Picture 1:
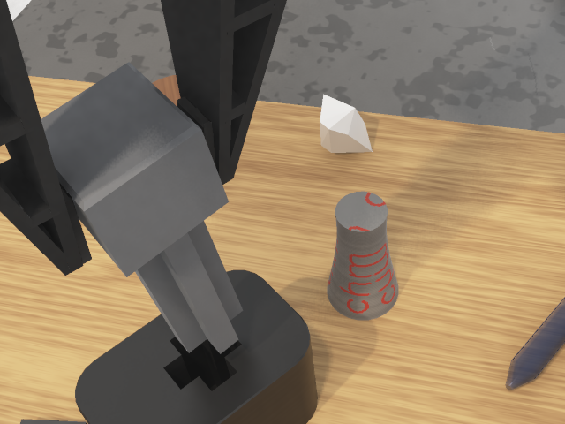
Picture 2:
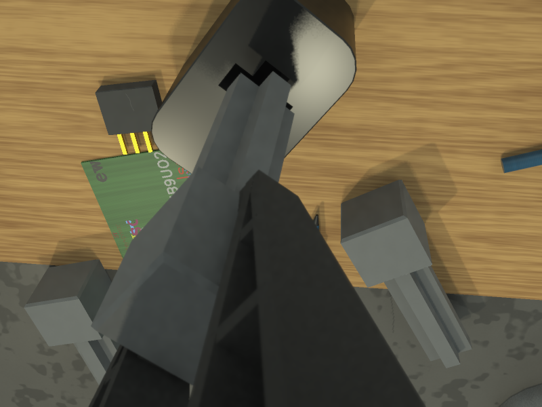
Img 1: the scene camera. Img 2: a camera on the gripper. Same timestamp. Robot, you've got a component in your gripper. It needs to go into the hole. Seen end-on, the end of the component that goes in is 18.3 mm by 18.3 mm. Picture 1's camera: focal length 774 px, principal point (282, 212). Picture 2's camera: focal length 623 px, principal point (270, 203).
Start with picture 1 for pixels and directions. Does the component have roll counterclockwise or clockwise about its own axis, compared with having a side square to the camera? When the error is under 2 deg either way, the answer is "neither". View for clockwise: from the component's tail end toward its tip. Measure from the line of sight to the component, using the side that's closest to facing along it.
Counterclockwise
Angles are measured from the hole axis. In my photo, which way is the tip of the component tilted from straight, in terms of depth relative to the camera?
Away from the camera
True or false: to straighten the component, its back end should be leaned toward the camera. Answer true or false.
false
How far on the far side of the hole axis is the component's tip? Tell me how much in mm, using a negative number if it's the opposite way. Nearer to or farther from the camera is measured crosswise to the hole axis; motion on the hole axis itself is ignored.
1.7
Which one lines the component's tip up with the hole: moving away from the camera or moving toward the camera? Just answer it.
Toward
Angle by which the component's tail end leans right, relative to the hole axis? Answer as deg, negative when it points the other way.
-5
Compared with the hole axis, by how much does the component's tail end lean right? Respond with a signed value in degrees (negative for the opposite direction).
-5
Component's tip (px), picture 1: (209, 324)
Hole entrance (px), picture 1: (202, 356)
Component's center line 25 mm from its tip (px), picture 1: (185, 277)
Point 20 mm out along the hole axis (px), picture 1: (189, 318)
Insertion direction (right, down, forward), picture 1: [0.09, 0.63, 0.77]
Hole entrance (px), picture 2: (255, 96)
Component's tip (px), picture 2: (261, 101)
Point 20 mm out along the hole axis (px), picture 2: (247, 127)
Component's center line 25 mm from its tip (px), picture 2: (244, 152)
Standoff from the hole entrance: 11.7 mm
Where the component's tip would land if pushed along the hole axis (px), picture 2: (265, 84)
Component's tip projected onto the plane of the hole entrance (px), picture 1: (216, 345)
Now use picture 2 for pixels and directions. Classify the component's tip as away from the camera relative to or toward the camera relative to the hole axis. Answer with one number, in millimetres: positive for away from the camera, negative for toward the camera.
-4.5
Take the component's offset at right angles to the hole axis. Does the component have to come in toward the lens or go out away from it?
out
